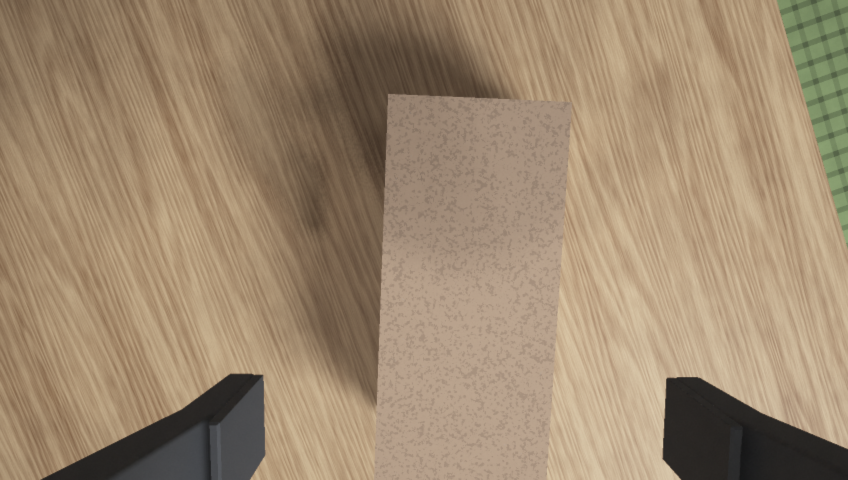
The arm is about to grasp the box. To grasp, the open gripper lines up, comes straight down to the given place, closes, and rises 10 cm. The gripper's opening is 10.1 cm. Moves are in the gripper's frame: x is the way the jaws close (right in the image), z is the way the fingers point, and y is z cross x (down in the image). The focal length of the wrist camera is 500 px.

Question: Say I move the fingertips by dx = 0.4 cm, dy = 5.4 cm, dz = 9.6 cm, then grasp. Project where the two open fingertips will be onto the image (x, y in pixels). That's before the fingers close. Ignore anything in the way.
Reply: (345, 437) and (567, 439)

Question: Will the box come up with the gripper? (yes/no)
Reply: yes

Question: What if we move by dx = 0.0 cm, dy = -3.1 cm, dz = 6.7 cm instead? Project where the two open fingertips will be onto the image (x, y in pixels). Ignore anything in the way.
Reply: (319, 261) and (584, 263)

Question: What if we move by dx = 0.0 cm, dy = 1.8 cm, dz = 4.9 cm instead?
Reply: (310, 404) and (595, 406)

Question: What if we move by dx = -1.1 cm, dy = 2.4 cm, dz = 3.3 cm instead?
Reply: (264, 439) and (575, 442)

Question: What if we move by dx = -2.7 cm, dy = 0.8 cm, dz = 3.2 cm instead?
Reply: (213, 394) and (529, 397)

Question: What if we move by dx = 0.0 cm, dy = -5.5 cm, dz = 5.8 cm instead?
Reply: (313, 196) and (594, 198)

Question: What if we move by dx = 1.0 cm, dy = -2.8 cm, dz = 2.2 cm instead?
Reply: (320, 289) and (667, 291)

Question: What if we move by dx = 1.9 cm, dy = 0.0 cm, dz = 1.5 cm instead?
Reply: (350, 392) and (707, 395)

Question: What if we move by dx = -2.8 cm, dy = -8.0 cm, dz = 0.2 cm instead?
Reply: (147, 95) and (560, 98)
